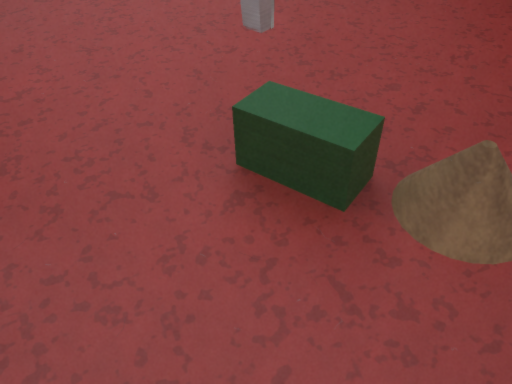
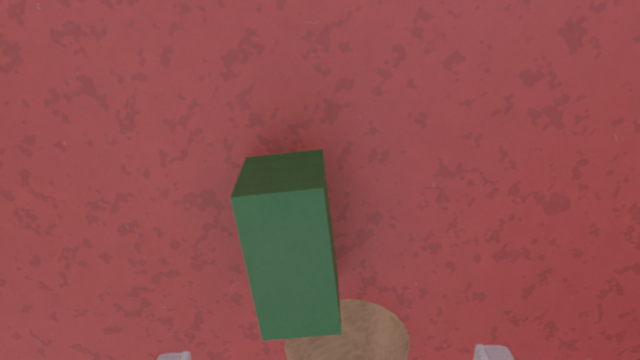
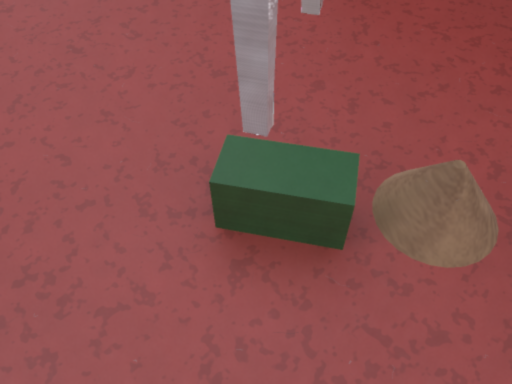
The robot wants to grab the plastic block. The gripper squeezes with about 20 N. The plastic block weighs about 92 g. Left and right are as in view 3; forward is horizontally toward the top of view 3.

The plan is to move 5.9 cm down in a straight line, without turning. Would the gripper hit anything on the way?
No.
